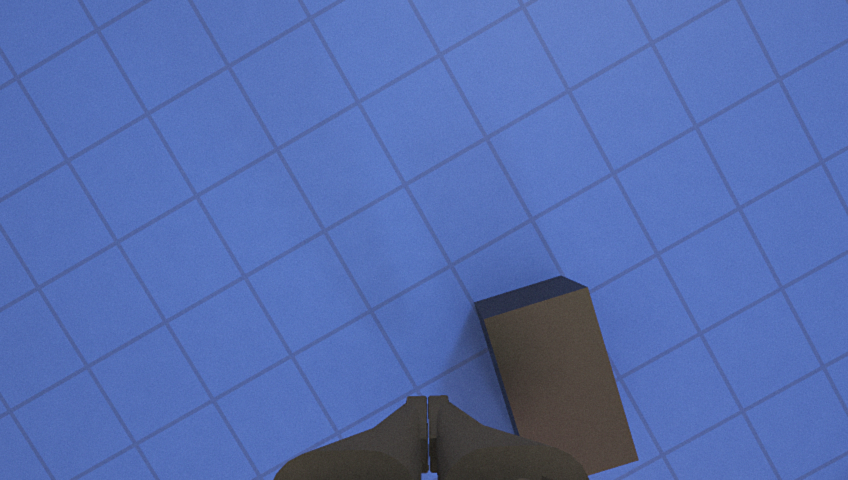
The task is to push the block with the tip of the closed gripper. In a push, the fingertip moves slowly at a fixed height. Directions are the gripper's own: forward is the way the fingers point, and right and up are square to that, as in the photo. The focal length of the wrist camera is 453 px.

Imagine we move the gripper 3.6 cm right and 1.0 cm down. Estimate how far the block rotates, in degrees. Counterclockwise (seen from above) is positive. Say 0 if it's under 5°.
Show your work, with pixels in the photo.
The push goes from (427, 410) to (536, 437).
In the photo, it goes mostly right.
The center of mass is at (549, 375).
The push's line passes below the center of mass.
Pushing right, below the center of mass, turns it counterclockwise.
Answer: 29
